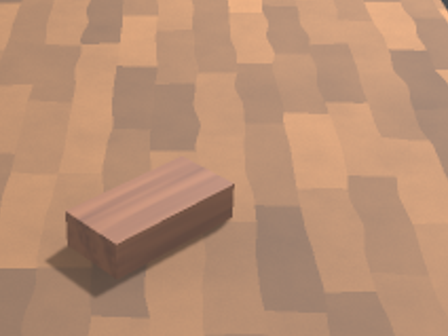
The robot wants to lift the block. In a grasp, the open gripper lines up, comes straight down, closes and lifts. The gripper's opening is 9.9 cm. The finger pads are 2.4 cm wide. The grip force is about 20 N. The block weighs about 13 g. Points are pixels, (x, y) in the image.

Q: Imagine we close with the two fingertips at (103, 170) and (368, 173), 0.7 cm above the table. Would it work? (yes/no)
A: no
